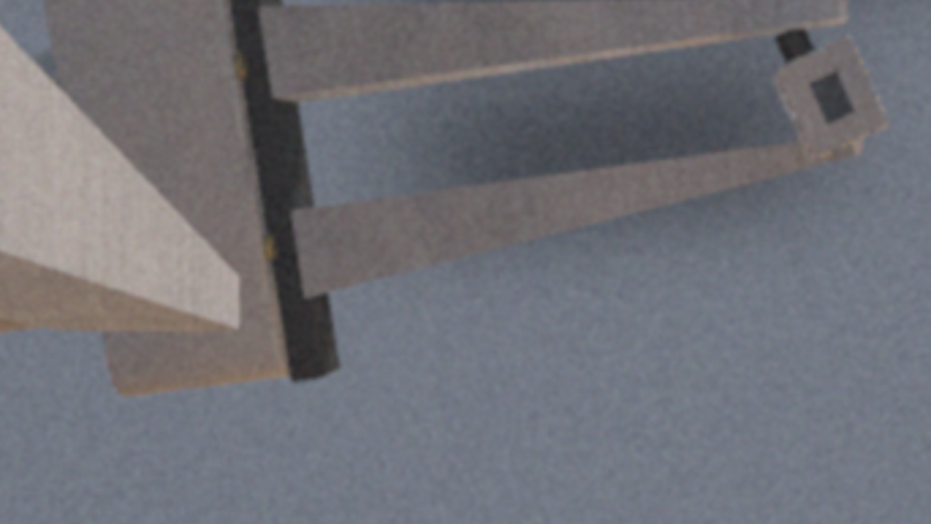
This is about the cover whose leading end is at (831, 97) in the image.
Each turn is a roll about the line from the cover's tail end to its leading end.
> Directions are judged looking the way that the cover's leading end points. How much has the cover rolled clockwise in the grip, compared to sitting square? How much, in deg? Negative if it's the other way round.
17.7

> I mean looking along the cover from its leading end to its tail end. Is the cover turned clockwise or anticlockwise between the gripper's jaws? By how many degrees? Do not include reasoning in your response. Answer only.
anticlockwise, 17.7°

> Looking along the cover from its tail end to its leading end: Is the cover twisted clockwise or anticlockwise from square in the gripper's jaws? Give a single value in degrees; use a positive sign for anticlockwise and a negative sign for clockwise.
-17.7

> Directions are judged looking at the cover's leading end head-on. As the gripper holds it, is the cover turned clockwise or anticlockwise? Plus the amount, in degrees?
anticlockwise, 17.7°
